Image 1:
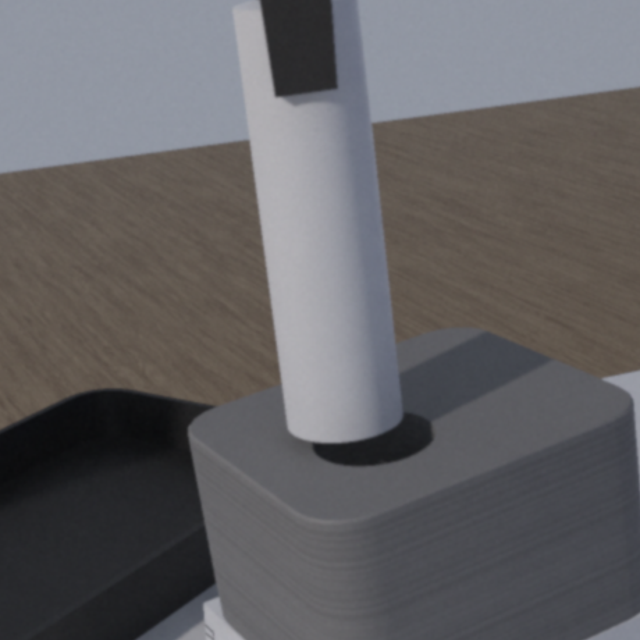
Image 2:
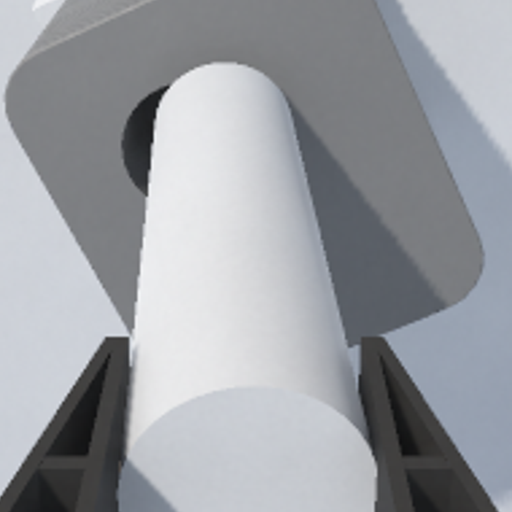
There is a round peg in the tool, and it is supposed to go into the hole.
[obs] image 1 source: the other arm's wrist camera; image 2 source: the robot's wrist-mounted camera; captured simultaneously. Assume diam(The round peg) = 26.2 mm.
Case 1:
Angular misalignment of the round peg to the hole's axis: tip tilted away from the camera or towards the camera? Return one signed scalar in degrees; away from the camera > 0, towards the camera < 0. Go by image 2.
-1

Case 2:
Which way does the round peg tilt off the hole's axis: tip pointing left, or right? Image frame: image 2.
Left

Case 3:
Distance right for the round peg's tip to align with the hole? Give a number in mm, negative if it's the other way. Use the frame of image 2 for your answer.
-6

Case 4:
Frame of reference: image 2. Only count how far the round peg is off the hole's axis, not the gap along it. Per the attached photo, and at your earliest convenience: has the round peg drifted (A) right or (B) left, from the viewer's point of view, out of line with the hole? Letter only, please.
A

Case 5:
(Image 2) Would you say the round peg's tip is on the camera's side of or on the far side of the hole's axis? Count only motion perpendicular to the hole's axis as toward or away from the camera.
Camera's side
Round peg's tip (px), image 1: [345, 419]
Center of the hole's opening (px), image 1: [373, 437]
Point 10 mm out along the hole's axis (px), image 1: [367, 397]
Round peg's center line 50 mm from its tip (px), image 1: [319, 206]
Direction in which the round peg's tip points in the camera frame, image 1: [0.13, 0.95, 0.29]
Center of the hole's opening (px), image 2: [192, 148]
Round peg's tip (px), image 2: [223, 127]
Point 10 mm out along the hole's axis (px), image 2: [190, 169]
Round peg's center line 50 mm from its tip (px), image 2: [233, 263]
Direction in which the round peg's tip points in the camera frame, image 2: [-0.05, -0.32, 0.95]
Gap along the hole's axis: 3 mm
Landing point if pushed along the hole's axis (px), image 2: [223, 122]
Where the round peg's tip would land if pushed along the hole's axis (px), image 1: [346, 430]

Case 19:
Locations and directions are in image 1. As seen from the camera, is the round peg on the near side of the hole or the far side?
far

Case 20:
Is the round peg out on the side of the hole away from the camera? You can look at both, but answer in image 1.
Yes

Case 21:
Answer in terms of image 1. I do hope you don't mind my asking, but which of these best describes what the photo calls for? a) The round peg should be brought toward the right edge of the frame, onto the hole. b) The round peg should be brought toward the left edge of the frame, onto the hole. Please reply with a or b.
a

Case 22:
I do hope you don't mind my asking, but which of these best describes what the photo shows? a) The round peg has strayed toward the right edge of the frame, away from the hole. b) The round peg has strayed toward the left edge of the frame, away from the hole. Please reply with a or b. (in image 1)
b
